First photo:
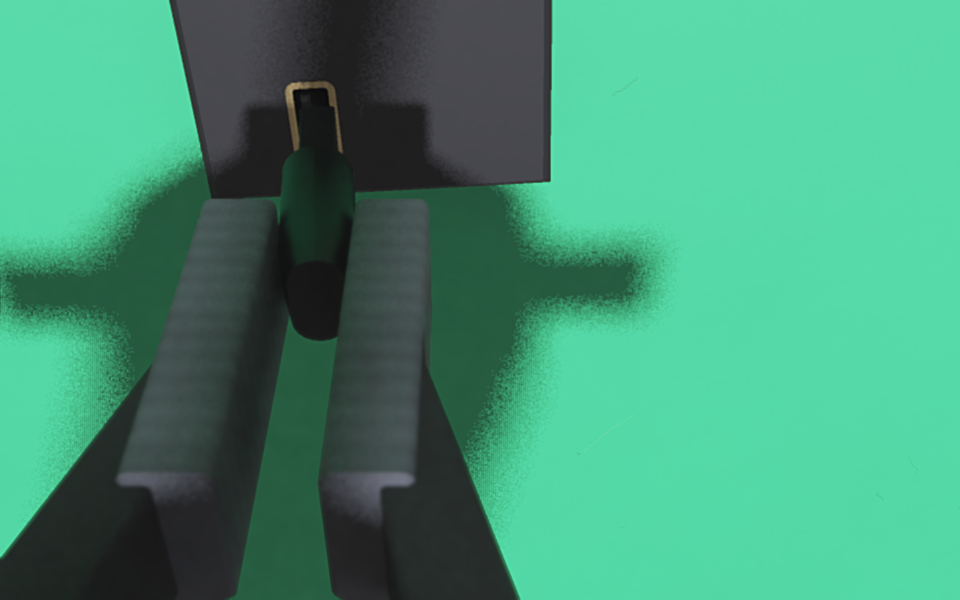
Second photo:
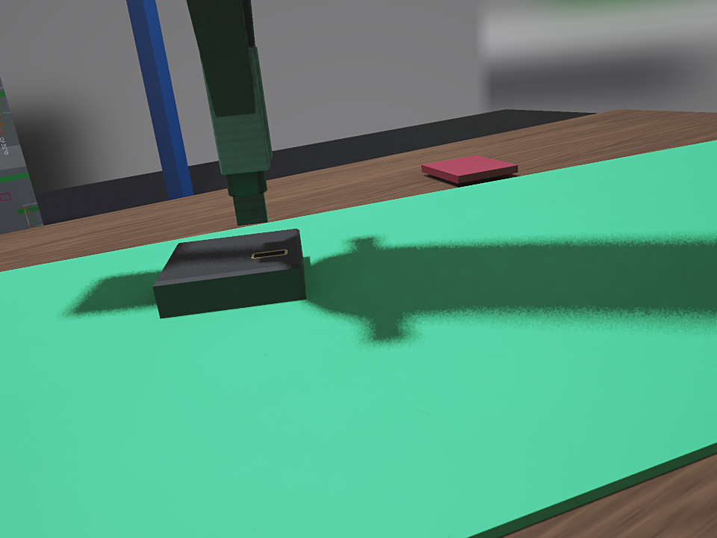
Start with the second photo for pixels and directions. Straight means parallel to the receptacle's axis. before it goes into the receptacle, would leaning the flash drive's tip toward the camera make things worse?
yes
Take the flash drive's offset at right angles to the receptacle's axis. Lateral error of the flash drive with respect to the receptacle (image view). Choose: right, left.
Left
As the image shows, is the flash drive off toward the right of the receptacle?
No
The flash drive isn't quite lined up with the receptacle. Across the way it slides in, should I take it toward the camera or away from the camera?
toward
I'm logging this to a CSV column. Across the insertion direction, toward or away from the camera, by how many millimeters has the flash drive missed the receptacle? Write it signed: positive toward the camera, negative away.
-2.6
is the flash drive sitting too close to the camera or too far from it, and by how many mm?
too far from the camera, 2.6 mm
